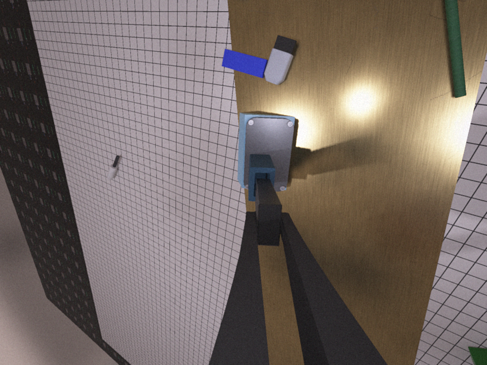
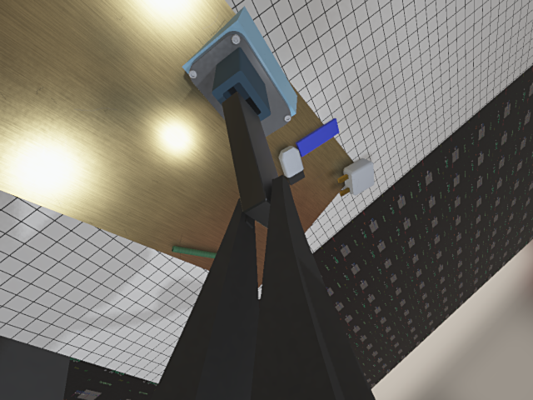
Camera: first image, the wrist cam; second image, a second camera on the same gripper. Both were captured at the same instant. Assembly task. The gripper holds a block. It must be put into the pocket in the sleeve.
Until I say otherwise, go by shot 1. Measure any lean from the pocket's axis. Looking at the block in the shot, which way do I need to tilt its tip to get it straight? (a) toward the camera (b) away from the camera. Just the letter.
a
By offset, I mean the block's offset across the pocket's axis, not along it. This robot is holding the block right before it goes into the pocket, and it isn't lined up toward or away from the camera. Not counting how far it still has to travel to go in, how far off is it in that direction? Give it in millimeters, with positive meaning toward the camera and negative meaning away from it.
-1.5 mm
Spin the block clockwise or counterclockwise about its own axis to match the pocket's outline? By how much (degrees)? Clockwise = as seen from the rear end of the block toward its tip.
clockwise, 1 degree
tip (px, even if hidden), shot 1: [262, 191]
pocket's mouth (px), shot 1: [261, 185]
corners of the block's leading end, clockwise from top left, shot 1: [257, 178], [269, 179], [267, 203], [255, 202]
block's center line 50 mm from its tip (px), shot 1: [265, 206]
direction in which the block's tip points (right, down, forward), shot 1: [0.05, -0.19, 0.98]
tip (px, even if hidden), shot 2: [240, 110]
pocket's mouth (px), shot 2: [242, 103]
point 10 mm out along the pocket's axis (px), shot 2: [242, 110]
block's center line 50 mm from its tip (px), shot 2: [254, 162]
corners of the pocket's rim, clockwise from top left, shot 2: [221, 94], [239, 81], [261, 112], [245, 123]
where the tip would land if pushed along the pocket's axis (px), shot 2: [240, 102]
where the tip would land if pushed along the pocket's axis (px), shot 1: [261, 186]
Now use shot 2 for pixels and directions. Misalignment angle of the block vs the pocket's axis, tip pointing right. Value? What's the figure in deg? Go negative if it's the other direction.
-8
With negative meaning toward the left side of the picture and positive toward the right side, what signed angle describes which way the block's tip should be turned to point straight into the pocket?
+8°
